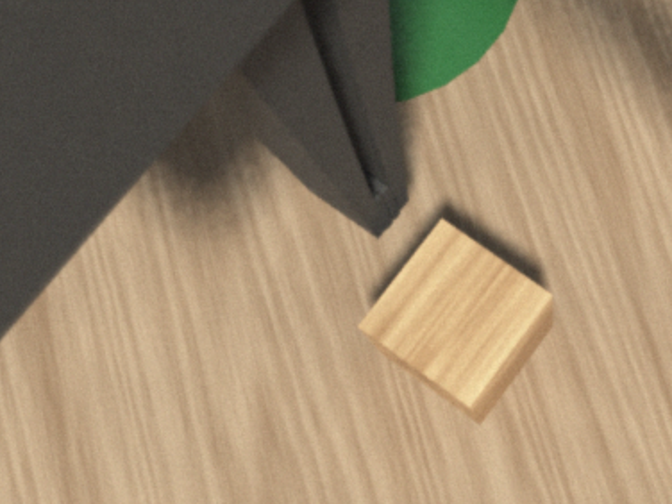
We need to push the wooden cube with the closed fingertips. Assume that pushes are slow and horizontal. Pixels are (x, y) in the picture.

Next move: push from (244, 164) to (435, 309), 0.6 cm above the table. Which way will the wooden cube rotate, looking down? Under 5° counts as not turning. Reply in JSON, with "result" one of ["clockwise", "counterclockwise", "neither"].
{"result": "neither"}
